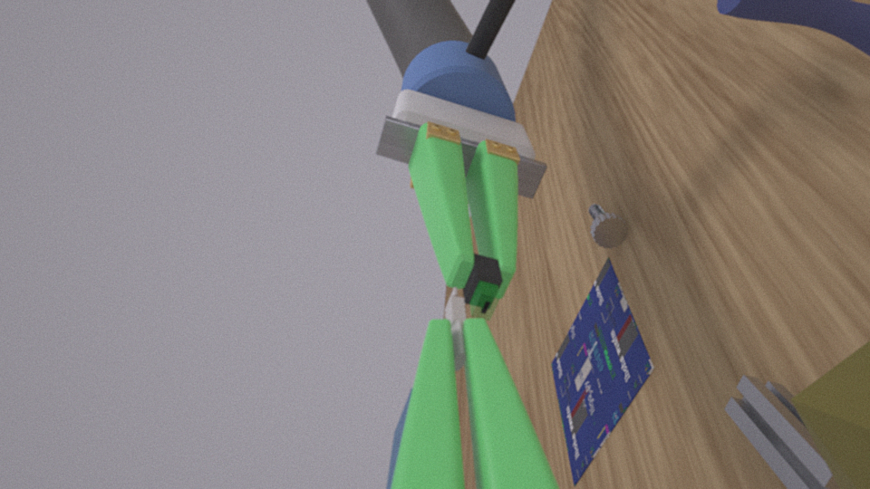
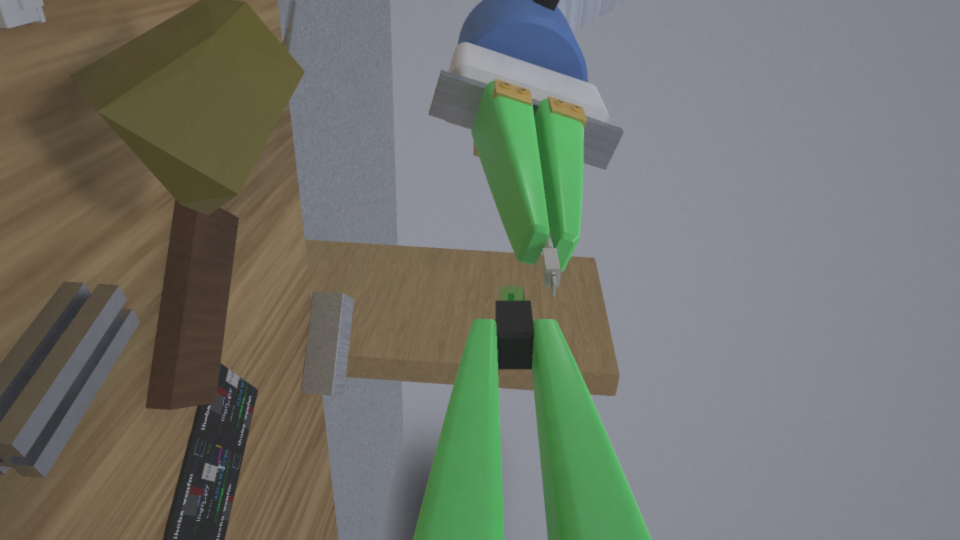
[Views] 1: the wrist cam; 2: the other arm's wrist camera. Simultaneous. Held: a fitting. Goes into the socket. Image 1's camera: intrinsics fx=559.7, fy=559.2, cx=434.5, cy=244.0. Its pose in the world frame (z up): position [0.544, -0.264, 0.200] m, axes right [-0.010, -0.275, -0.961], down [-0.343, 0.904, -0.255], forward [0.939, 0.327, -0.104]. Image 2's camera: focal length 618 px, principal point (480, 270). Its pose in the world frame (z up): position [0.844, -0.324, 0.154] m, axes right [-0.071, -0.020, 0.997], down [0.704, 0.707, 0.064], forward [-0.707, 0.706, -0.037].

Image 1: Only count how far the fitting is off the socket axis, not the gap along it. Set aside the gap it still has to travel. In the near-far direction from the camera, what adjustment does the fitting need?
Move it farther from the camera.
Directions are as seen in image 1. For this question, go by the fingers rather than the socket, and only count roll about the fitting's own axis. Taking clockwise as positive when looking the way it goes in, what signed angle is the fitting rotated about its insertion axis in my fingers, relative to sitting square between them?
17°
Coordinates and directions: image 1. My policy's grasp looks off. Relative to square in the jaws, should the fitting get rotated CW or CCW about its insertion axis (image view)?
CCW
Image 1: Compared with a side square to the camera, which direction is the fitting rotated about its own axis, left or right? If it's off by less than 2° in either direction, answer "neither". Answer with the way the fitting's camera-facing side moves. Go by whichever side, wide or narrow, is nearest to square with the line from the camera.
Right
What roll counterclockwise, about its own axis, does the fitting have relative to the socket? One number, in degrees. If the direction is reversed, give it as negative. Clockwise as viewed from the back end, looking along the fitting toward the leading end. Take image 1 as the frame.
1
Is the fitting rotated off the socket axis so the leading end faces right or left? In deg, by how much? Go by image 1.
0°
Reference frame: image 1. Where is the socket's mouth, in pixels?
(485, 307)
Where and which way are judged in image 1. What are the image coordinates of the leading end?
(453, 292)
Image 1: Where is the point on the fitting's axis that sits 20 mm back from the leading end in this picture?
(456, 331)
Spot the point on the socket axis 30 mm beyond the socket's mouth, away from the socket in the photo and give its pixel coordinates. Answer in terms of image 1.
(495, 369)
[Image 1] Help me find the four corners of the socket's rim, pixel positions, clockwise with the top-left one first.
(486, 301), (490, 302), (485, 313), (481, 312)
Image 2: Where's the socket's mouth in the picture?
(511, 300)
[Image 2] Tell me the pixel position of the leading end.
(554, 290)
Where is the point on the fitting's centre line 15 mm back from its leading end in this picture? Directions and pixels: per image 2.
(550, 263)
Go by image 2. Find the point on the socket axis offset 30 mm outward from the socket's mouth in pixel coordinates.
(507, 248)
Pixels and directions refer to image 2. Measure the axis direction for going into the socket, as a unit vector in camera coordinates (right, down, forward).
[0.00, 0.56, -0.83]
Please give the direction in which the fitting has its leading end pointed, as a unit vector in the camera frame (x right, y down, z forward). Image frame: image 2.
[0.00, 0.56, -0.83]
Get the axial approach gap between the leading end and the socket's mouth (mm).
1
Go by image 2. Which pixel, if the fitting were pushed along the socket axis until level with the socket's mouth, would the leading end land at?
(555, 291)
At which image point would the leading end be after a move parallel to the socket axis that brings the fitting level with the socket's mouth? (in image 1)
(453, 291)
